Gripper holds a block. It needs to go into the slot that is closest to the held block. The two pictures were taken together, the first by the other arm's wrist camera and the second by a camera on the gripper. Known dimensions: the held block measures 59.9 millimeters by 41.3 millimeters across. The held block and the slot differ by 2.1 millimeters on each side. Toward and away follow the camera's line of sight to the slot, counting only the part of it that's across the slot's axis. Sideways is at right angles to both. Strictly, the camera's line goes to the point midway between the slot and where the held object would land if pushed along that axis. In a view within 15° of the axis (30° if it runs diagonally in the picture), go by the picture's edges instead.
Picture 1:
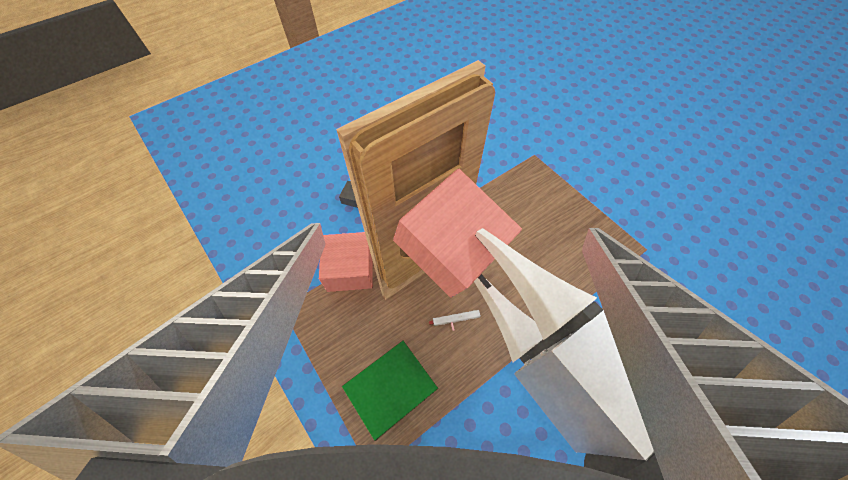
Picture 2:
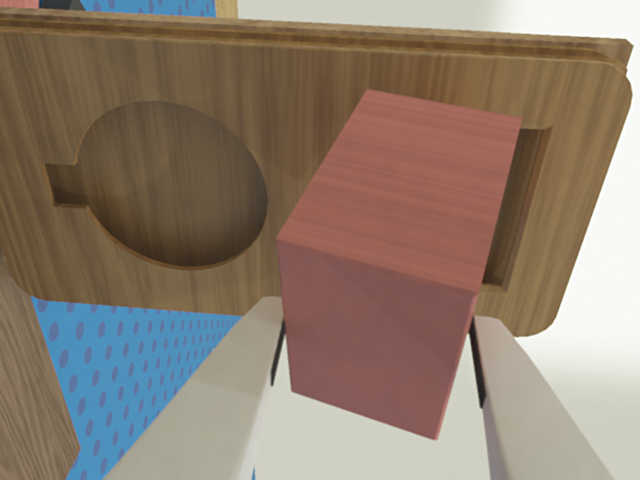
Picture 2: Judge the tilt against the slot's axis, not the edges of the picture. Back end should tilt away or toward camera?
toward
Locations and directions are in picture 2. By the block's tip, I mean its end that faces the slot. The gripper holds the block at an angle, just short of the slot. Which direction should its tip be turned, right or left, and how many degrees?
Left, 18 degrees
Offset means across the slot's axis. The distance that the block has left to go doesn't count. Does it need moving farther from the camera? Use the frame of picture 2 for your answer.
Yes.
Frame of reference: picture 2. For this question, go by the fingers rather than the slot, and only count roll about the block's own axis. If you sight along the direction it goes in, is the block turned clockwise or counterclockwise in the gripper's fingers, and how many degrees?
Counterclockwise, 2 degrees
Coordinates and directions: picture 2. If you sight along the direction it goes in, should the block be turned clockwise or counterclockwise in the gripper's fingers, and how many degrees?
Clockwise, 2 degrees
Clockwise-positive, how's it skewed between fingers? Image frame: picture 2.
-2°
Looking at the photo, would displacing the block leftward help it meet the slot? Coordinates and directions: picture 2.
No
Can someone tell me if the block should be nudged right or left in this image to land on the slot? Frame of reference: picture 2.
It should be nudged right.
